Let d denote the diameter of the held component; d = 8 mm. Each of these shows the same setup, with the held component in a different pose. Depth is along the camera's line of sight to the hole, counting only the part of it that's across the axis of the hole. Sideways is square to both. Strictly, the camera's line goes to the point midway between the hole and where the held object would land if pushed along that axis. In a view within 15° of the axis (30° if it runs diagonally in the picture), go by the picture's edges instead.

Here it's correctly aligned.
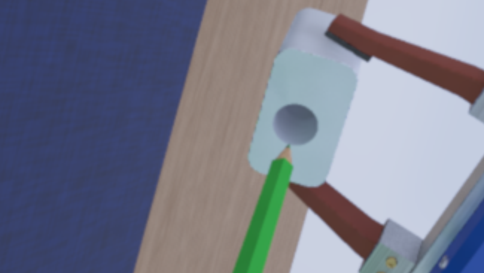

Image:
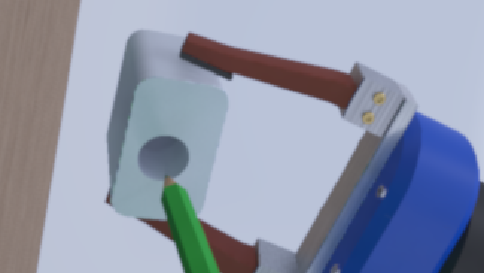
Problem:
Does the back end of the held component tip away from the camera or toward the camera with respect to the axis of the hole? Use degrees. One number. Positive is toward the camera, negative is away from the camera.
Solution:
+5

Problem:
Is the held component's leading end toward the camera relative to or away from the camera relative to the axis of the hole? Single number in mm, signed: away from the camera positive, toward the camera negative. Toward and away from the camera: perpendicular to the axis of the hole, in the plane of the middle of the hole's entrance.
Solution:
+6.2

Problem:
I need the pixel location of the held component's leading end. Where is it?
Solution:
(166,175)

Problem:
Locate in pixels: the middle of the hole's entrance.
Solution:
(163,158)

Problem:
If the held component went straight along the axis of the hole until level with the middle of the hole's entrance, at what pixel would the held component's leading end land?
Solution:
(166,175)

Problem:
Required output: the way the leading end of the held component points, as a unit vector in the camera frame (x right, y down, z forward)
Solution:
[-0.40, -0.26, 0.88]

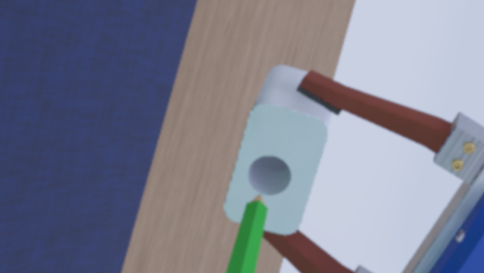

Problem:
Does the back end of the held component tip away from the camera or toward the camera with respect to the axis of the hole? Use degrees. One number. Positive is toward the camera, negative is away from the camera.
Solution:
+8

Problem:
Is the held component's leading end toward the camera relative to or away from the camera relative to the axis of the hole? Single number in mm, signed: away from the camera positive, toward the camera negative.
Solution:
-4.2

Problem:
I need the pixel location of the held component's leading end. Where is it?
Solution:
(259,195)

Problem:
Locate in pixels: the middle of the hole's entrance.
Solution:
(269,175)

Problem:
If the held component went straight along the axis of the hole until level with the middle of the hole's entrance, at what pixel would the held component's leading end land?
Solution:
(269,164)

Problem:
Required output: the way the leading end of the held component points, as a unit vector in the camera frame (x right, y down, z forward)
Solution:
[-0.11, -0.17, 0.98]

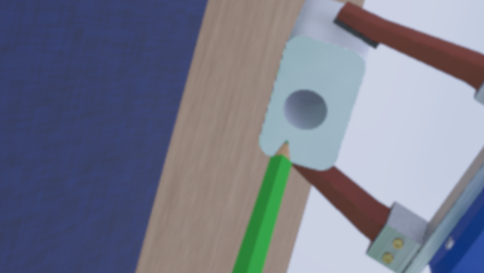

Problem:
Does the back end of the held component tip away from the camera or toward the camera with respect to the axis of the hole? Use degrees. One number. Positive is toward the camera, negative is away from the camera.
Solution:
0

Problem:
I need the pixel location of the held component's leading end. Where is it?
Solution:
(287,140)

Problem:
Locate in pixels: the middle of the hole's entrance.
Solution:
(305,109)

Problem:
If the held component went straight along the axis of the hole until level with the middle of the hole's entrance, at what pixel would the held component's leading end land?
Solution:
(296,109)

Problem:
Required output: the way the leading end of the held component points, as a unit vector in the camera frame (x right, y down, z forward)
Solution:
[-0.01, -0.38, 0.92]

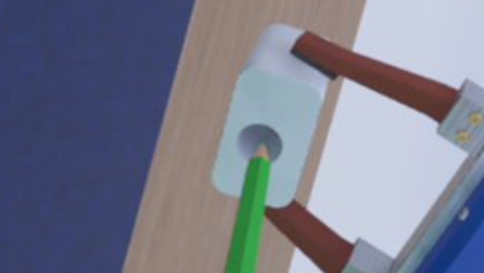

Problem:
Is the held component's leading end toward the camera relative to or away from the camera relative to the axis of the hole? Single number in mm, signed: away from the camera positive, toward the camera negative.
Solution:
-6.1

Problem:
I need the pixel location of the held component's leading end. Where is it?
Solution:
(263,142)

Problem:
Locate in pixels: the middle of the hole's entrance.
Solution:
(259,145)

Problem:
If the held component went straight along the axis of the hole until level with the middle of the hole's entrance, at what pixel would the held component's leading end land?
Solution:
(267,131)

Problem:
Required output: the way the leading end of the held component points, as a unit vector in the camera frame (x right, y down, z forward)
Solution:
[-0.09, -0.37, 0.92]

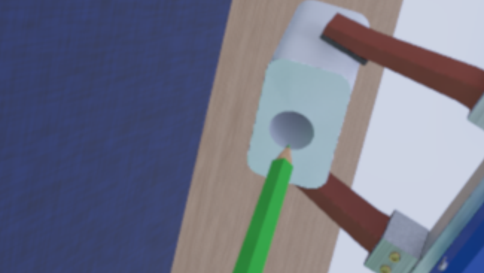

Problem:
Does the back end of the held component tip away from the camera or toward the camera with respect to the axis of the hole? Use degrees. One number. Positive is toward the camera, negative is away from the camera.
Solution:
+8

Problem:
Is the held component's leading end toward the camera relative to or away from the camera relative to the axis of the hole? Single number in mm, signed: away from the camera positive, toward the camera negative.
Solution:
-3.6

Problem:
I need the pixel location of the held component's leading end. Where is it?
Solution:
(289,145)

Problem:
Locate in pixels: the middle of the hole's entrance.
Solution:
(291,130)

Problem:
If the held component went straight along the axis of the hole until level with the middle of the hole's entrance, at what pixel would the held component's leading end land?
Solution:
(297,123)

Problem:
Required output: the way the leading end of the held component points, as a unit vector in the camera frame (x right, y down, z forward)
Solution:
[-0.01, -0.36, 0.93]

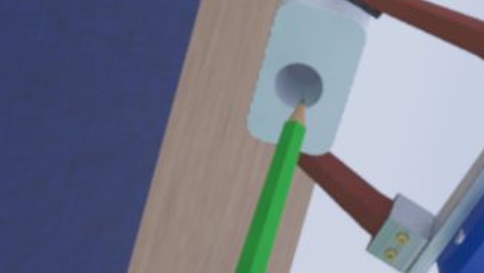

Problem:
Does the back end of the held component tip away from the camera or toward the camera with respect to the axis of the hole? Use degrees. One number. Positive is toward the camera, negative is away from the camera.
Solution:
-12

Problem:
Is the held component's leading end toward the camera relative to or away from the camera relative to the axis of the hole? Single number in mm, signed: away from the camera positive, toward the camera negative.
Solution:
+3.1

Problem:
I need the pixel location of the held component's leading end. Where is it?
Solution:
(303,99)

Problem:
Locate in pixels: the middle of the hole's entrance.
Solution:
(298,86)

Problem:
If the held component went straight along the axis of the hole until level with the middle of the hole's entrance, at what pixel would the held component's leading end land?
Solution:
(304,97)

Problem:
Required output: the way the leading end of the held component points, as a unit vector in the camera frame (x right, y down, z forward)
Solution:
[0.05, -0.53, 0.84]

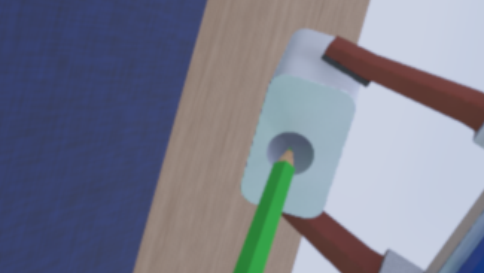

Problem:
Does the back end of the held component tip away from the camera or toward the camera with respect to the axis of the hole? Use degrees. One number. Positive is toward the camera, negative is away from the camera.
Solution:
0

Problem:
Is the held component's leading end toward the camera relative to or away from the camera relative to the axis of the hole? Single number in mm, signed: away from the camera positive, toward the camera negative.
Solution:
-2.3

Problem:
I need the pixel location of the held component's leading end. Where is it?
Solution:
(290,148)

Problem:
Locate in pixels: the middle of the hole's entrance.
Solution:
(290,153)

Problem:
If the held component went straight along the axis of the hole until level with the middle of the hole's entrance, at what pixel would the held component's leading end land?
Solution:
(290,147)

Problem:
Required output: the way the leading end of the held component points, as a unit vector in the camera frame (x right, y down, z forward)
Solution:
[0.00, -0.35, 0.94]
